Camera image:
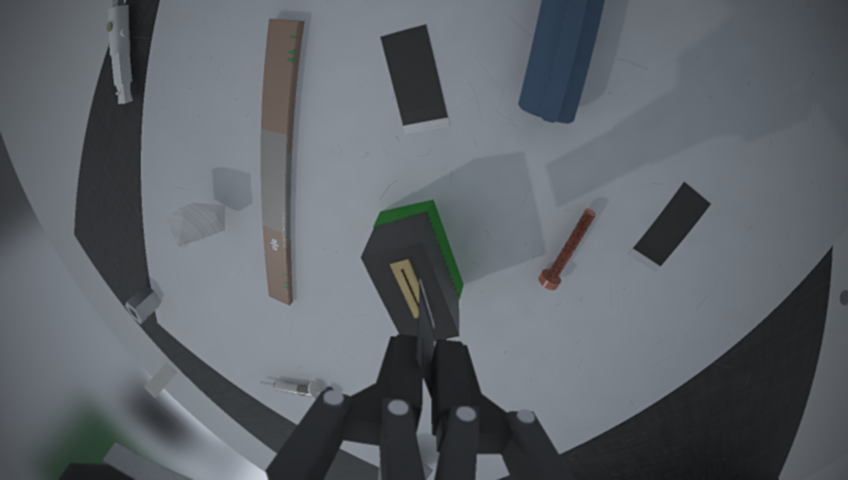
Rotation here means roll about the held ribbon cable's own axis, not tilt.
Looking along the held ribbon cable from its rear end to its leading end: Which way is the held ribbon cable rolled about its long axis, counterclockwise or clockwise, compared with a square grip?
counterclockwise
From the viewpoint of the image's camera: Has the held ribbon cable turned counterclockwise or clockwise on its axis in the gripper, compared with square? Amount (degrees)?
counterclockwise, 23°
